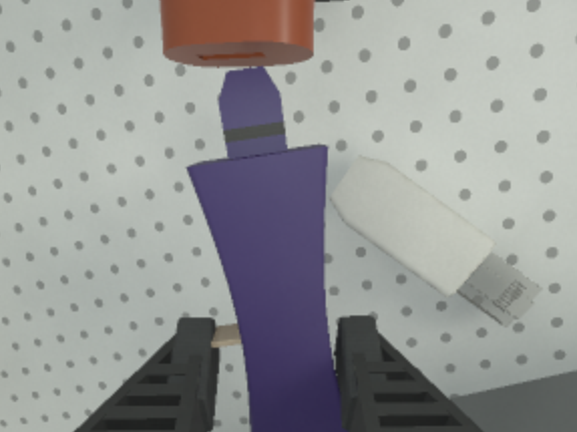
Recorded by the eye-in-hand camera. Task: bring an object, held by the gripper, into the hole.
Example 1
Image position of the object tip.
(245, 69)
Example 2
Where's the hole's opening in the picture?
(231, 56)
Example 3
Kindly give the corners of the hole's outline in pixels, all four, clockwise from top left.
(195, 55), (261, 52), (266, 56), (203, 60)
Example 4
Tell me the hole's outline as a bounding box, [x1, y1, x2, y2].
[195, 52, 266, 60]
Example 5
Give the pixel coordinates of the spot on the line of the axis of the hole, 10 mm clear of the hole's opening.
(233, 120)
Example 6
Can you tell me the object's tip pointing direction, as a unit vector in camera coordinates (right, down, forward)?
[-0.14, -0.92, -0.38]
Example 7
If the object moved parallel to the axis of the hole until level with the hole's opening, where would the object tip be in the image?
(244, 54)
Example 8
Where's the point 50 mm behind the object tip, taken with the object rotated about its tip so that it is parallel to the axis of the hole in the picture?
(252, 348)
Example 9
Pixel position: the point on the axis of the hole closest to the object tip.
(231, 70)
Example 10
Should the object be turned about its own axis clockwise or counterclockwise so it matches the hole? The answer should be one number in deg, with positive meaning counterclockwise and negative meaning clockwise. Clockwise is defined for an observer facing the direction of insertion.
13
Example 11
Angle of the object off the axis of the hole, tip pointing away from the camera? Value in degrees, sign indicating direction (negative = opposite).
-3
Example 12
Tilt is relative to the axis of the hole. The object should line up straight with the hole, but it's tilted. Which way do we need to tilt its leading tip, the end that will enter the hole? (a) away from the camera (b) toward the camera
a
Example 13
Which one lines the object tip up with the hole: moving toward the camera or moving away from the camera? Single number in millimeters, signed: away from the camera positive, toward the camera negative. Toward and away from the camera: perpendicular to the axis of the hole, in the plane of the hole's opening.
1.7
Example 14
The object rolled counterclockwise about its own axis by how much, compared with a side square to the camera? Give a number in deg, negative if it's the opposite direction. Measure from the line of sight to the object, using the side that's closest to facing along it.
2
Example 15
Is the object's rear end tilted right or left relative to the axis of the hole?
right
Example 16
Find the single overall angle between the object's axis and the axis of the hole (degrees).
9°
